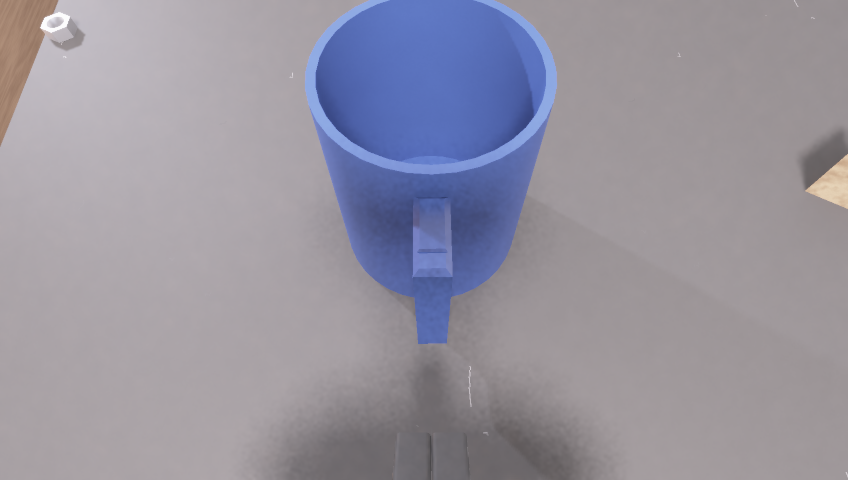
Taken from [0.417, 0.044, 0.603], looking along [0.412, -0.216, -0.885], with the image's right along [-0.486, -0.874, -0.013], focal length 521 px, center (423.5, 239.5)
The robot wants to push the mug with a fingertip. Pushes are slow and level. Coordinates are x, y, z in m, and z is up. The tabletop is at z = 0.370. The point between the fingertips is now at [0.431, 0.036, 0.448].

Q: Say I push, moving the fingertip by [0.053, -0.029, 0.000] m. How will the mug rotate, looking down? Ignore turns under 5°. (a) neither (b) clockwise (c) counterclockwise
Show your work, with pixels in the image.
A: The push goes from [431, 450] to [429, 254].
In the image, it goes mostly up.
The center of mass is at [430, 183]. Projected to the push's height, it's at [430, 132].
The push's line passes through the center of mass.
Pushing up, through the center of mass, slides it with almost no turn.
Answer: a
